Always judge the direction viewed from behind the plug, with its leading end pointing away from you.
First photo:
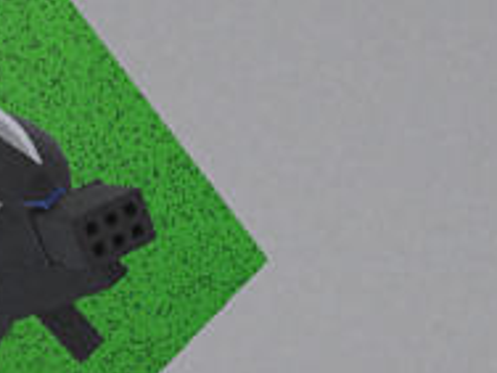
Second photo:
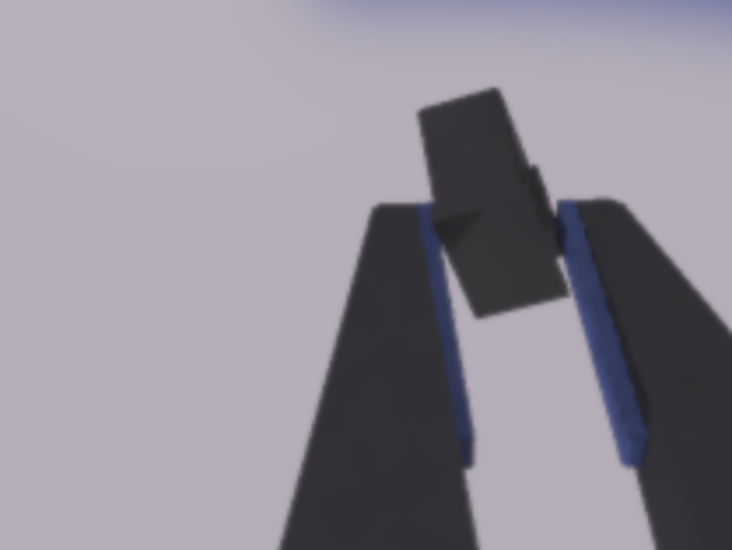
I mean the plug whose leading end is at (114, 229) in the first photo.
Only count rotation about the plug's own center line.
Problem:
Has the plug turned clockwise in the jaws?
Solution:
no

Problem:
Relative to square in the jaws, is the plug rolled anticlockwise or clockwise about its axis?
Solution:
anticlockwise
